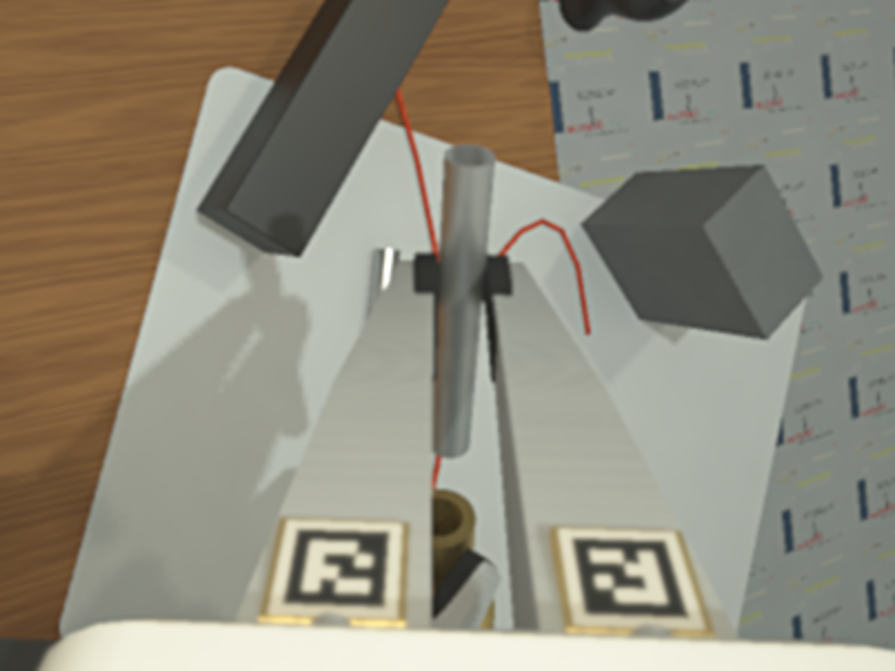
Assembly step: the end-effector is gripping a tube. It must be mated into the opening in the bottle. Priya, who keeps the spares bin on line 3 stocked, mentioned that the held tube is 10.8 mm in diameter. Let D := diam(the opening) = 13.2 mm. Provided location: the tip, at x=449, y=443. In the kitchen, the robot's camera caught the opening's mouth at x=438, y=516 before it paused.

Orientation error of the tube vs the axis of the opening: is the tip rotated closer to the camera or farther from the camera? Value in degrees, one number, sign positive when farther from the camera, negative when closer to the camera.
-1
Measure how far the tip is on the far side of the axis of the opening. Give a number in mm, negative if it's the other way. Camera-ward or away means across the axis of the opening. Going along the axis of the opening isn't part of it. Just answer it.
3.4
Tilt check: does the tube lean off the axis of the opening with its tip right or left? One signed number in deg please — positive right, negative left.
-2
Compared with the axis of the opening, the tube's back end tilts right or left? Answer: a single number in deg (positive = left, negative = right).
-2
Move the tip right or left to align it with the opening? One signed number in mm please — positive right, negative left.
-2.3
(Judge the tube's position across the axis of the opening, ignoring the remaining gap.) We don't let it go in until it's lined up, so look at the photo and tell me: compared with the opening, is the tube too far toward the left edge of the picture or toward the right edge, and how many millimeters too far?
Toward the right edge, 2.3 mm
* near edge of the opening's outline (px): x=438, y=536
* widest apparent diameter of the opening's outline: 49 px
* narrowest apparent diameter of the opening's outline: 38 px
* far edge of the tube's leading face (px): x=449, y=428
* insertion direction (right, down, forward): [0.01, 0.85, 0.53]
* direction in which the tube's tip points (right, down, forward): [-0.03, 0.85, 0.52]
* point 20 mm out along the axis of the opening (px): x=439, y=464
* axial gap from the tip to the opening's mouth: 24.2 mm
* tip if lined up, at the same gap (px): x=439, y=452
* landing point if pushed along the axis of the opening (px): x=447, y=507
